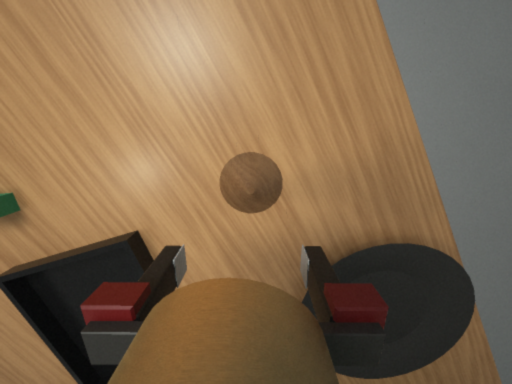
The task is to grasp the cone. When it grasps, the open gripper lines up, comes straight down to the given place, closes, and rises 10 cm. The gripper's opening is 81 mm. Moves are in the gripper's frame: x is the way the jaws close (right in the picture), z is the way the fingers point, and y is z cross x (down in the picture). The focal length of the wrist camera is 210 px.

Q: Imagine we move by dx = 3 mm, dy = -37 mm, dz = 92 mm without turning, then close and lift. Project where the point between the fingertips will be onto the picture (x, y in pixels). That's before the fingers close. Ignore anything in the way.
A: [251, 176]

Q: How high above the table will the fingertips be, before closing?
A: 15 mm

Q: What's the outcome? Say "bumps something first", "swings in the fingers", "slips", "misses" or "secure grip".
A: slips
